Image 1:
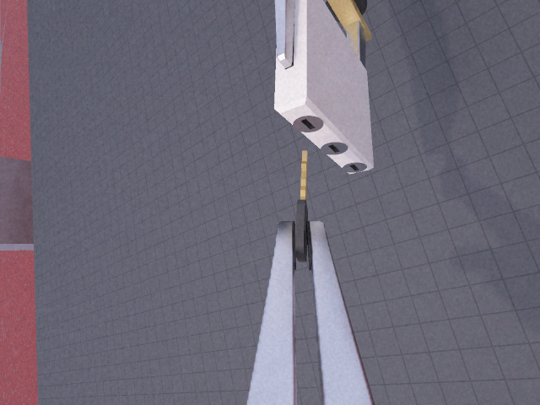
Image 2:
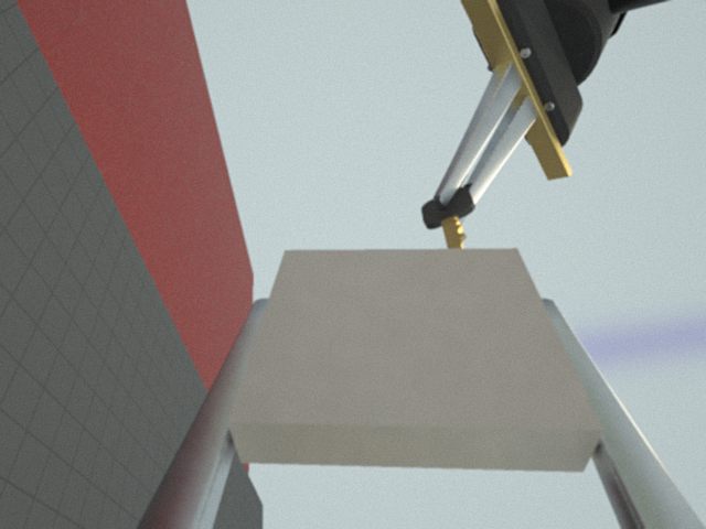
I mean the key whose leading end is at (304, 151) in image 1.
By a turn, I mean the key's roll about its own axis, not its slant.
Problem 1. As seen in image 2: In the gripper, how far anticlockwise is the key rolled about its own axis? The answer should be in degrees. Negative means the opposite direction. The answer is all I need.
-6

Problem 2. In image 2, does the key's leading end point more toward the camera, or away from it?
Toward

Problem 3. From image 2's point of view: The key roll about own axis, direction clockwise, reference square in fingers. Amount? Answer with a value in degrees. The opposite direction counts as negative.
6

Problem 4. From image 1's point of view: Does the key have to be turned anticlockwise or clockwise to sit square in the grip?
Clockwise
